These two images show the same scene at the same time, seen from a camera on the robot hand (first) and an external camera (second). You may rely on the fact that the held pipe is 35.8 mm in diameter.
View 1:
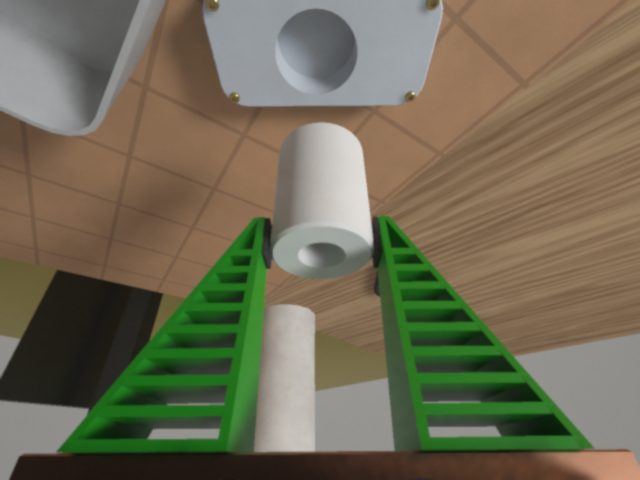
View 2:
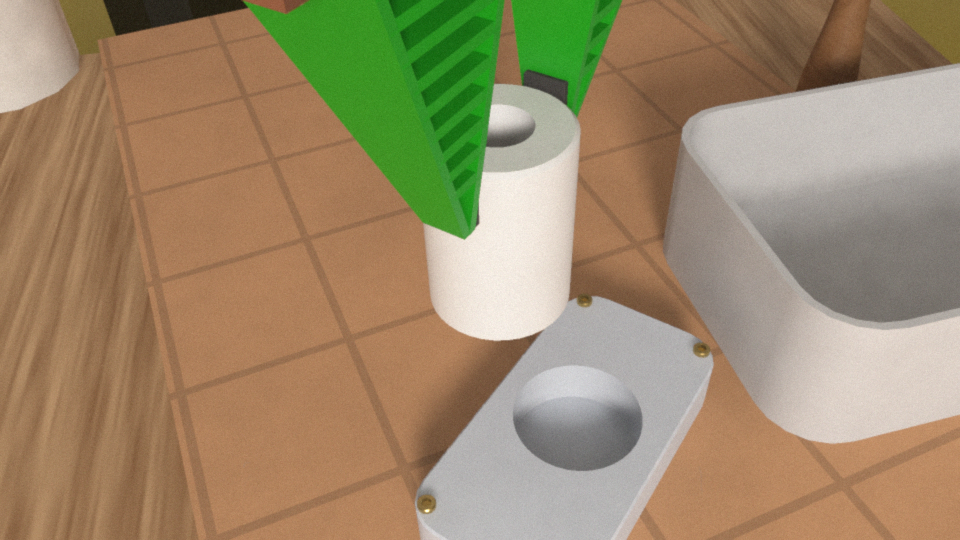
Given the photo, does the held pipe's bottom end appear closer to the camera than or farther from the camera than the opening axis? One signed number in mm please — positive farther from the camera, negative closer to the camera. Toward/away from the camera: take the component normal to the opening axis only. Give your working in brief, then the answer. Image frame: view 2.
View 2: leading end at (499, 288), opening at (577, 415)
View 1: leading end at (321, 158), opening at (316, 55)
Let g be the gap along the axis, d the offset away from view 2's camera, and s the offset to the right in view 2
s ≈ -21.9 mm
In view 2 it looks 29.9 mm out along the axis: 0.6 g + 0.8 d + 0.06 s = 29.9
In view 1 it looks 2.0 mm across the axis (right is positive): -0.87 d - 0.49 s = 2.0
Solving: g = 38.6 mm, d = 10.0 mm
Answer: 10.0
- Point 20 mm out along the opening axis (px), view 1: (316, 80)
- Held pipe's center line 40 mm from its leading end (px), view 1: (321, 233)
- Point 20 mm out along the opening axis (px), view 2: (581, 369)
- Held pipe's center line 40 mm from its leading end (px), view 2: (497, 161)
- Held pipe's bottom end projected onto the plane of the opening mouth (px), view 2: (500, 383)
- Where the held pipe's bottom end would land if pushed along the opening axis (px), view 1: (320, 105)
